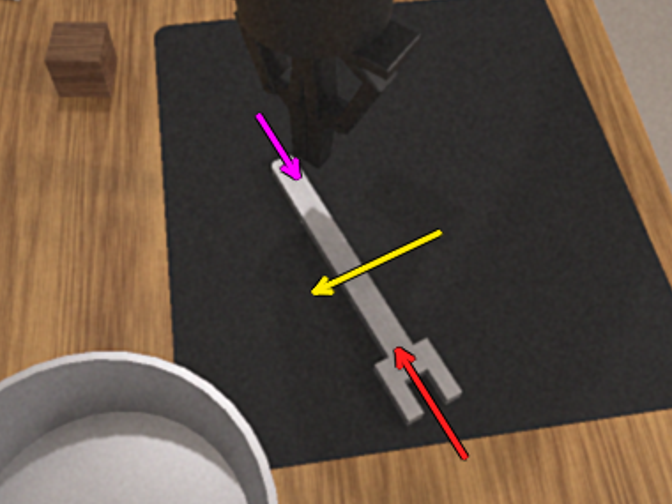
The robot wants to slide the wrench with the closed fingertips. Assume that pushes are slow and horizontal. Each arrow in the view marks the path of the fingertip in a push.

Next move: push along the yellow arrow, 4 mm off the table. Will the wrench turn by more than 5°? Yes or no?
Yes
